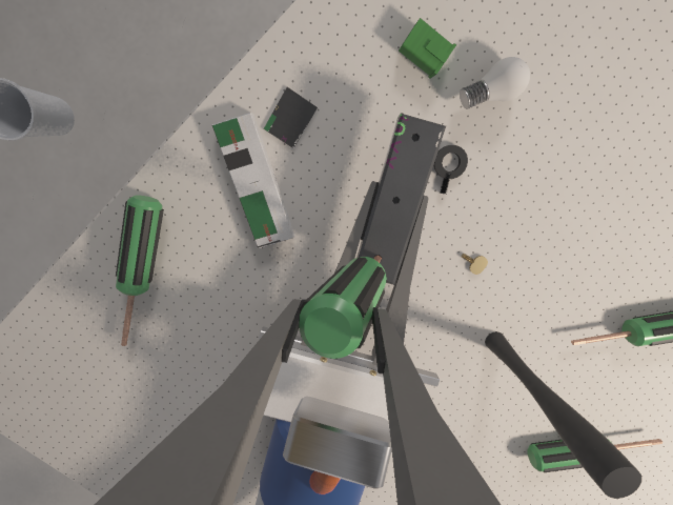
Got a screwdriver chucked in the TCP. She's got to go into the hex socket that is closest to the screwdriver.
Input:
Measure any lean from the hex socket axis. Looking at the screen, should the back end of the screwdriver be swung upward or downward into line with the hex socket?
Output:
downward
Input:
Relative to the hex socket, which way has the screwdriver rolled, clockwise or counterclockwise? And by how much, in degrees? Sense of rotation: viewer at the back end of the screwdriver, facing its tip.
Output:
Hard to tell from this view: somewhere between 10.0 degrees clockwise and 28.0 degrees counterclockwise. I'd look again from closer, or from another side.
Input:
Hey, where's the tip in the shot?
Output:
[378, 258]
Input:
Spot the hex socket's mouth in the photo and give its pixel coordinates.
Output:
[378, 258]
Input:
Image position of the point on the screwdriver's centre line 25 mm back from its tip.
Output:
[371, 267]
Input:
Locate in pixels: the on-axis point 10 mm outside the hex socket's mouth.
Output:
[379, 262]
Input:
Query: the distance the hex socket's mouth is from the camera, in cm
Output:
22.6 cm
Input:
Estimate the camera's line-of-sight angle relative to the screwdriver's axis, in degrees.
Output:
13.8
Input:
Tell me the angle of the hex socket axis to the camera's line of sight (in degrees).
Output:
14.9
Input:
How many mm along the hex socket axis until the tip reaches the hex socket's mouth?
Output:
Unclear from nearly end-on: about 0 to 17 mm. A look from the side would help.
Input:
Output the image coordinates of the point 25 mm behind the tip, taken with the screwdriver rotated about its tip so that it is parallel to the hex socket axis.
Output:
[380, 269]
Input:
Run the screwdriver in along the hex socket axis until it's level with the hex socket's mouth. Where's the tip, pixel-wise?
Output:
[378, 258]
